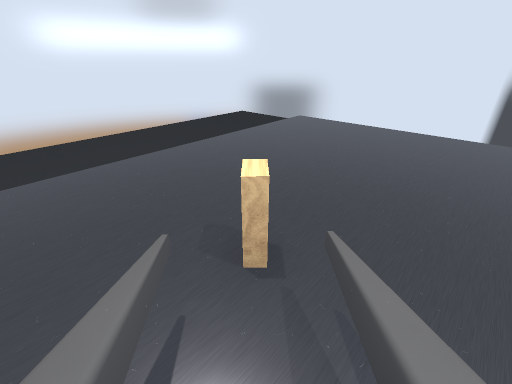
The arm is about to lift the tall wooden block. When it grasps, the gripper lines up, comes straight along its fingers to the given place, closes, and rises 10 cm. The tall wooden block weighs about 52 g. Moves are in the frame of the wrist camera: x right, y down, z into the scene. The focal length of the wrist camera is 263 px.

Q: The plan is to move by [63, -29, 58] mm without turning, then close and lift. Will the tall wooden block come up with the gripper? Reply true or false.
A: false

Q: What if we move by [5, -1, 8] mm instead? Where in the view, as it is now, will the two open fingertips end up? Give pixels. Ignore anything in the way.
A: [179, 237] and [328, 234]

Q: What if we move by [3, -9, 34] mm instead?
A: [187, 222] and [318, 220]

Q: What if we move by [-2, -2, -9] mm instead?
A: [161, 240] and [324, 237]
